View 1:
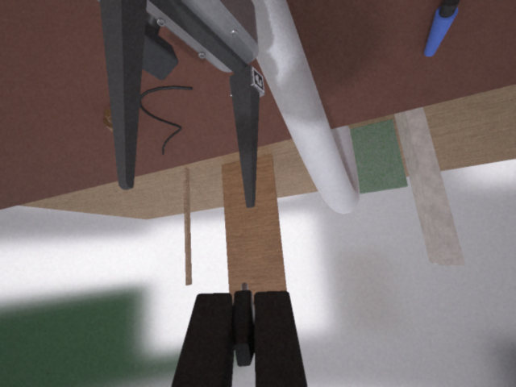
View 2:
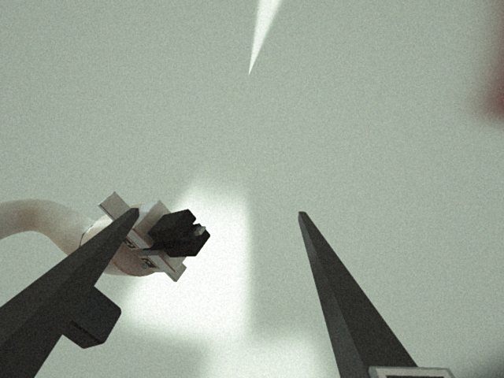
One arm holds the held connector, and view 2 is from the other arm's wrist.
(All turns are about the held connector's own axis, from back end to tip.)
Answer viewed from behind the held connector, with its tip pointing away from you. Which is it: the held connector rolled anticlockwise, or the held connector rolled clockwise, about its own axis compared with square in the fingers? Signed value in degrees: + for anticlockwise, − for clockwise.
4
